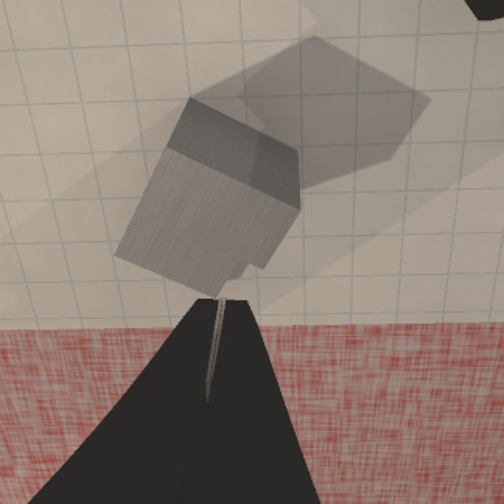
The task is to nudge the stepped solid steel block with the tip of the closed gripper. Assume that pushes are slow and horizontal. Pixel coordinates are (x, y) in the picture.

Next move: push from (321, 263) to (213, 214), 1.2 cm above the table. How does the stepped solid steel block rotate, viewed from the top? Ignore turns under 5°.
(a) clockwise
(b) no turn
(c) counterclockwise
a
